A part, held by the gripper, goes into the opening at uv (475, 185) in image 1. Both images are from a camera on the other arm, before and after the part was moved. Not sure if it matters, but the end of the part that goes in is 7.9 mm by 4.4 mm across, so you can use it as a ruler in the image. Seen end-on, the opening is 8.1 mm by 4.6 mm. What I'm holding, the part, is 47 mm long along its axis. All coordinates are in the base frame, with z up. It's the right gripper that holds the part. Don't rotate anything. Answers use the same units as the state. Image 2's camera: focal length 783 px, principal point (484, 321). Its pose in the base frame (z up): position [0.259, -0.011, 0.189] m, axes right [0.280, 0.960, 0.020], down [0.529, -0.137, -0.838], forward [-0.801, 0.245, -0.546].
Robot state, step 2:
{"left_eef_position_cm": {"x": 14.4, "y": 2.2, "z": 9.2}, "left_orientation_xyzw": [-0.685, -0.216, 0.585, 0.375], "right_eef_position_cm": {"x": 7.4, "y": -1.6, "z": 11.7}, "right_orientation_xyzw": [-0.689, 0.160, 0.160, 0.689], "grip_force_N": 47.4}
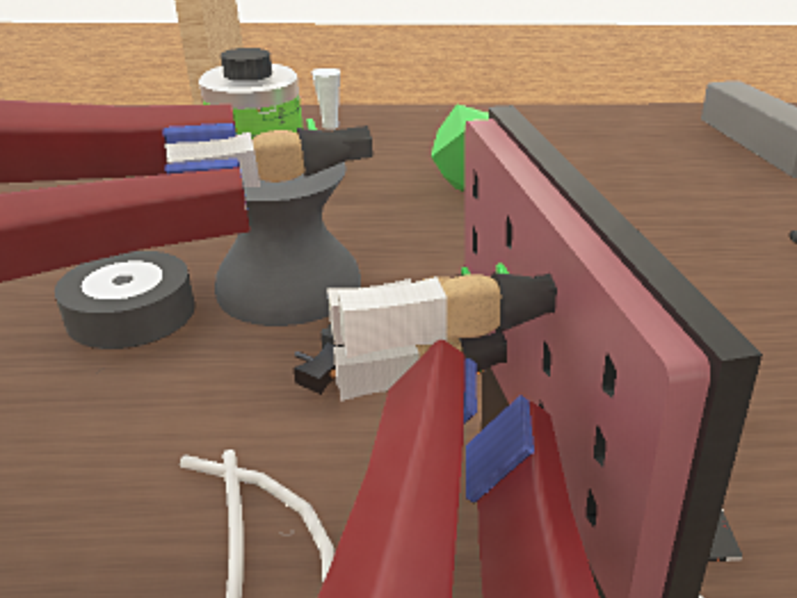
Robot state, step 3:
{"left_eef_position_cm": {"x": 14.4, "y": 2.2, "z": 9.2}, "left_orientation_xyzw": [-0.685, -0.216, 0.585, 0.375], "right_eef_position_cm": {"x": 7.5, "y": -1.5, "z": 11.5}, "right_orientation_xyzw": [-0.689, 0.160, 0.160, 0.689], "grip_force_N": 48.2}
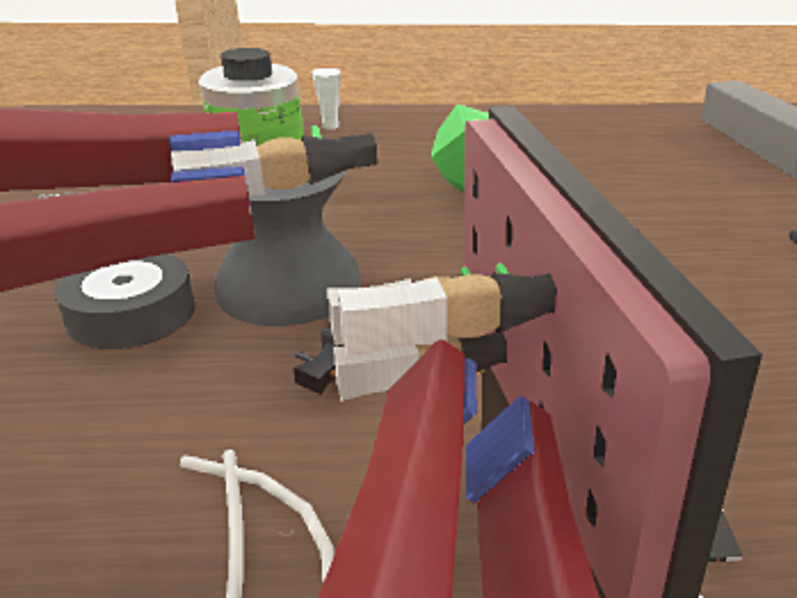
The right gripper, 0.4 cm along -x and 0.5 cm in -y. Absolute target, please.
{"x": 7.1, "y": -2.0, "z": 11.5}

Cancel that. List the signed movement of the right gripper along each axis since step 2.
{"x": 0.1, "y": 0.1, "z": -0.2}
